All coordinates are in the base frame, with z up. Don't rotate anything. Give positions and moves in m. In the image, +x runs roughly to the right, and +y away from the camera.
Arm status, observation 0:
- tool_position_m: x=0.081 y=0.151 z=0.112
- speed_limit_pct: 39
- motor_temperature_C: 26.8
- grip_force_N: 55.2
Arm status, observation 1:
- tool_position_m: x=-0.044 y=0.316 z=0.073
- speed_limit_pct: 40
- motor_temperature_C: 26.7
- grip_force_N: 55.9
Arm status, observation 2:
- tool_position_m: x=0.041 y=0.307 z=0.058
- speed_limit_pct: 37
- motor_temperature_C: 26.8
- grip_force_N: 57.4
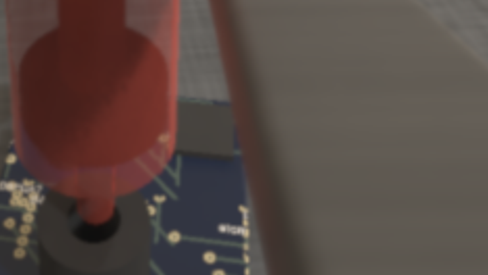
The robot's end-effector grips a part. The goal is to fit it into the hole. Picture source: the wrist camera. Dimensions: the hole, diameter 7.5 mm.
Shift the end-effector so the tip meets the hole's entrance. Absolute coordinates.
x=0.041 y=0.307 z=0.056

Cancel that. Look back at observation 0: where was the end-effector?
x=0.081 y=0.151 z=0.112

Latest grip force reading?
57.4 N
